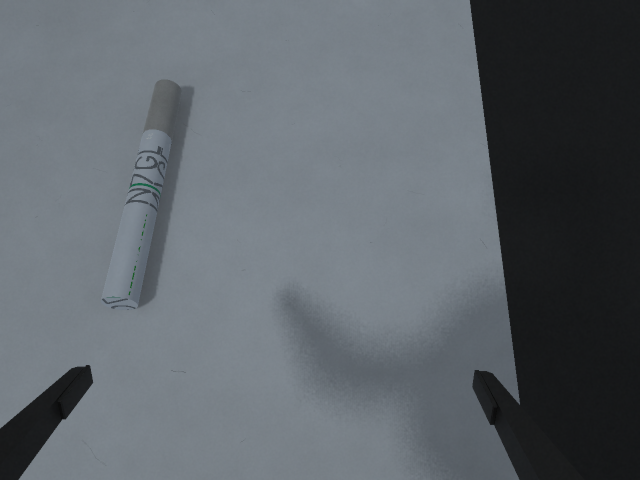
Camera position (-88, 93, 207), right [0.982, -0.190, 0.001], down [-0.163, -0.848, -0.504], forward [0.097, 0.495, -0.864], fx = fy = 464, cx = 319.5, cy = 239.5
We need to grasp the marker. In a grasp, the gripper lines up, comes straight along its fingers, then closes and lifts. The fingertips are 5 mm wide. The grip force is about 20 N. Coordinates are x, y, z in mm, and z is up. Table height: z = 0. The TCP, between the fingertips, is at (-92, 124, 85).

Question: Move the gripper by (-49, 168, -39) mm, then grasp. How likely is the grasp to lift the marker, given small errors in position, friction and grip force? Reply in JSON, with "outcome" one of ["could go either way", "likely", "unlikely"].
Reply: {"outcome": "unlikely"}

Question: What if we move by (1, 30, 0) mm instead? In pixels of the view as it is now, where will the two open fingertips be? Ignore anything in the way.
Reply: (102, 270) and (440, 274)

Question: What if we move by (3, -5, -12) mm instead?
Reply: (119, 402) and (475, 406)

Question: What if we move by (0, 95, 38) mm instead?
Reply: (54, 16) and (394, 18)

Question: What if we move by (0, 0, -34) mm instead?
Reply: (136, 400) and (443, 403)

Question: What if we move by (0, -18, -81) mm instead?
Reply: (176, 472) and (430, 475)

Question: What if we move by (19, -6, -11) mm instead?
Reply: (177, 390) and (532, 395)
